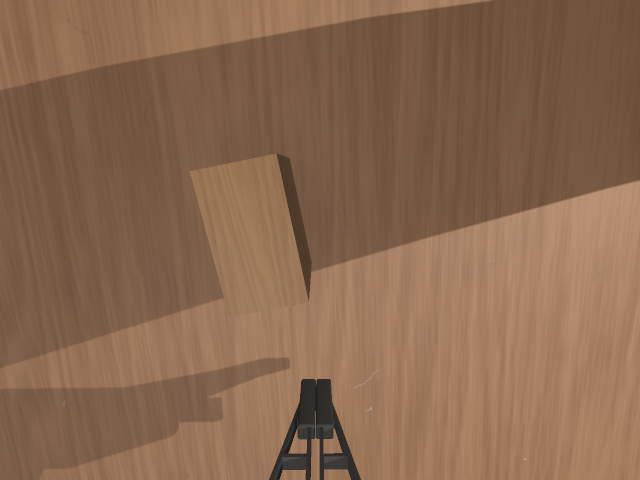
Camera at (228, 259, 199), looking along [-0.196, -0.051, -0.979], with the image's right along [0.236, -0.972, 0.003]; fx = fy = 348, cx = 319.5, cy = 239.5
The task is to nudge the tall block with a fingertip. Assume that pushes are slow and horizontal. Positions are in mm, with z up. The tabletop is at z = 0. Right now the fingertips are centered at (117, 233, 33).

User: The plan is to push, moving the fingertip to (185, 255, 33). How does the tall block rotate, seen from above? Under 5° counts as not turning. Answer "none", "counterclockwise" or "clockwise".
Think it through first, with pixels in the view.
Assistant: The push goes from (316, 384) to (305, 254).
In the view, it goes mostly up.
The center of mass is at (263, 226).
The push's line passes right of the center of mass.
Pushing up, right of the center of mass, turns it counterclockwise.
Answer: counterclockwise
